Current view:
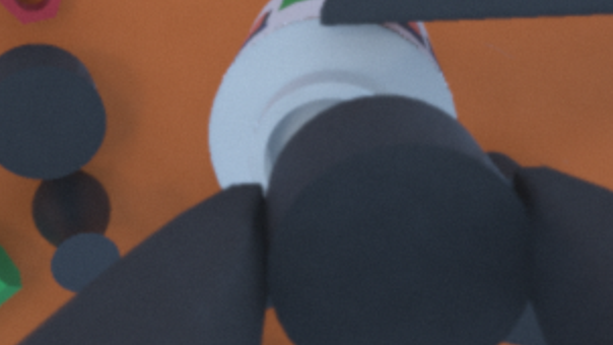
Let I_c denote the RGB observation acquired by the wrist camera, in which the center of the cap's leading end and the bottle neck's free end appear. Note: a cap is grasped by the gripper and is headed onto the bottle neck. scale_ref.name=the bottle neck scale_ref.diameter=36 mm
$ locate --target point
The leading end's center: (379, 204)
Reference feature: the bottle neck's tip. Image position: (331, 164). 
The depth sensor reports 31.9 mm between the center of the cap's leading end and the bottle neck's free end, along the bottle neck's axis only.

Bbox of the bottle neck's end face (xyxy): [251, 86, 411, 237]
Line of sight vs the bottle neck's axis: 20 degrees
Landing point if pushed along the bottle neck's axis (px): (375, 147)
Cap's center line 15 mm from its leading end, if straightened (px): (381, 238)
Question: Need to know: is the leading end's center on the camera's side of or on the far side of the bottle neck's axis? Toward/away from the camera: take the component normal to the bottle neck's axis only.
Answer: Camera's side
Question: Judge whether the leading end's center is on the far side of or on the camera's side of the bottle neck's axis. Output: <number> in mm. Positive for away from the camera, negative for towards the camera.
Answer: -3.8
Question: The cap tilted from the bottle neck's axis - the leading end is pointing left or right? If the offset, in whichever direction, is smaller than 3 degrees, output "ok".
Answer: Left
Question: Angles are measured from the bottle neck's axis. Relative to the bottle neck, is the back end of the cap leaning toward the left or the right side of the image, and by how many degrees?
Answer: Toward the right side, 6 degrees
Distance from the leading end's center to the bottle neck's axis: 10.1 mm
